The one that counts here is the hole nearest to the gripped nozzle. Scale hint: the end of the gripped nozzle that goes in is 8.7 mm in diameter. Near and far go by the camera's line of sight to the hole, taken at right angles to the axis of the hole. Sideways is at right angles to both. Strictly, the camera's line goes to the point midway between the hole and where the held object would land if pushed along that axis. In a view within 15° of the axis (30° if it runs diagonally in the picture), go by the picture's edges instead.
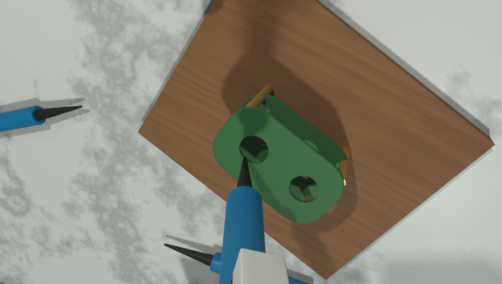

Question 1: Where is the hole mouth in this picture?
(253, 149)

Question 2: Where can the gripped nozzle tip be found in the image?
(244, 158)

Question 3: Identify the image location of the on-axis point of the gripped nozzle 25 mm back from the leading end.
(244, 182)

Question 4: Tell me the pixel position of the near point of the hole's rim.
(261, 138)

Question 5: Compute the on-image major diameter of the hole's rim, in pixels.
31 px

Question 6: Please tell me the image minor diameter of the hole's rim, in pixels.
26 px

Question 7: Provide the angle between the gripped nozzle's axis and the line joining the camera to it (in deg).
25 deg

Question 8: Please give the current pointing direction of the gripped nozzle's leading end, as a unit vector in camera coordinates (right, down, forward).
[-0.01, -0.39, 0.92]

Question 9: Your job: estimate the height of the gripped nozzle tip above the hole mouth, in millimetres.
3 mm

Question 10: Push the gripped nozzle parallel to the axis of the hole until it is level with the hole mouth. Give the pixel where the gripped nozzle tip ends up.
(246, 155)

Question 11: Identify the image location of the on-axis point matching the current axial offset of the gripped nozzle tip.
(252, 152)

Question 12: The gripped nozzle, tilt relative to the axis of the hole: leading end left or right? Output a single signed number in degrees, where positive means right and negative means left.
-14

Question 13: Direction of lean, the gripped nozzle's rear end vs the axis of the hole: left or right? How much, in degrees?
right, 14 deg

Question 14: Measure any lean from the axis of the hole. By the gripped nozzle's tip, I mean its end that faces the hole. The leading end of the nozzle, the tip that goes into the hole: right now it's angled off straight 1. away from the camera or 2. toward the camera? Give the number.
1

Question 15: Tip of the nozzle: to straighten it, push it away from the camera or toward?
Toward

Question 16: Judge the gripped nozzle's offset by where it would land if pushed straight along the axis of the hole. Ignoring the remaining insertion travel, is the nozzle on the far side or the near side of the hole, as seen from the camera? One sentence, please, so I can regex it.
It is on the far side.

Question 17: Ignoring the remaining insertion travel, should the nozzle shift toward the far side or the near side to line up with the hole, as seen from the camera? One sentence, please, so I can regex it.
It should shift toward the near side.

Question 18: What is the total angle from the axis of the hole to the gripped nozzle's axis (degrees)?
17 deg
